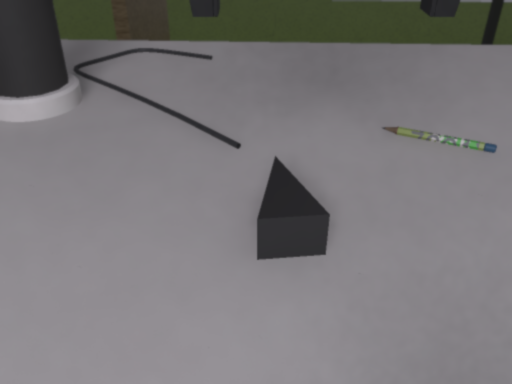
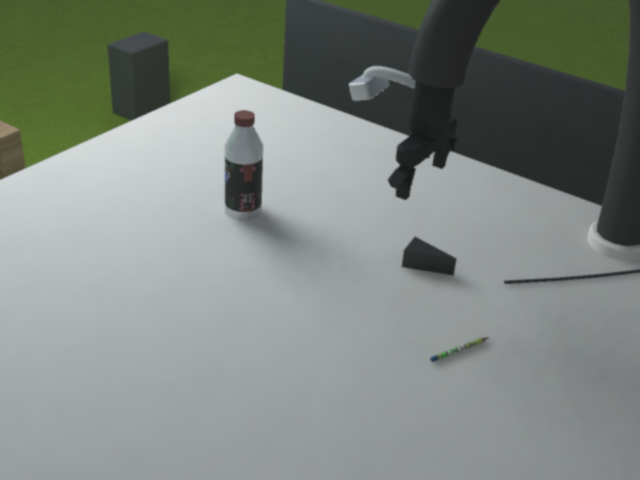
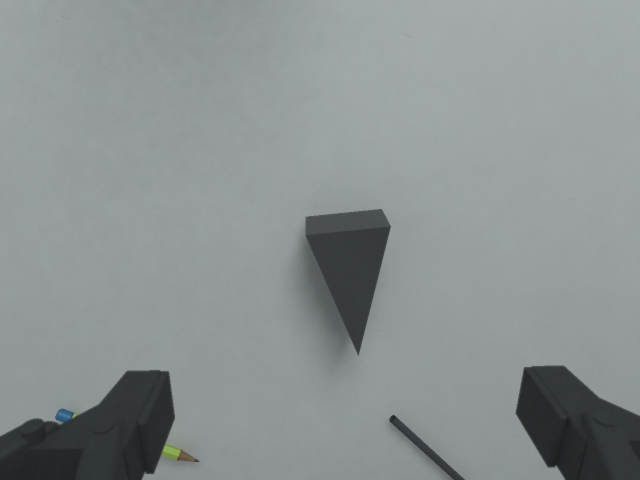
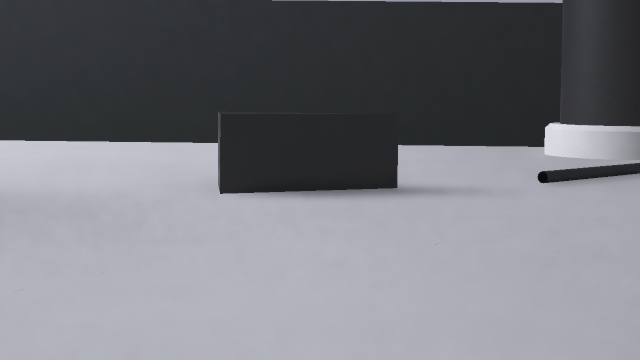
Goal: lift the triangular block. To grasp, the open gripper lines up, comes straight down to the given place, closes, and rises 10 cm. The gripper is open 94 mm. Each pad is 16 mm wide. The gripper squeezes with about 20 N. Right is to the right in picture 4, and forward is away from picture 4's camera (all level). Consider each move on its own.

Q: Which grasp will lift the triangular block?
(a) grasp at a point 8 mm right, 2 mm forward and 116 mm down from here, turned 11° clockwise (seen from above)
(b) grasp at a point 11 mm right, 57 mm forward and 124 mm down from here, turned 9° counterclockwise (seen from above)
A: (a)

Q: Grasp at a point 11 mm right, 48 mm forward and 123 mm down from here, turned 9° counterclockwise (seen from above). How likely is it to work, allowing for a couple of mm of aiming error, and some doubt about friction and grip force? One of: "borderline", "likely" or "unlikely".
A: unlikely

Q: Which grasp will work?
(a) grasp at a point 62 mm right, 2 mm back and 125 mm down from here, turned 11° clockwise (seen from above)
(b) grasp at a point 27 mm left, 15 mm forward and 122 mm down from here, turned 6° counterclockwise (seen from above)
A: (a)
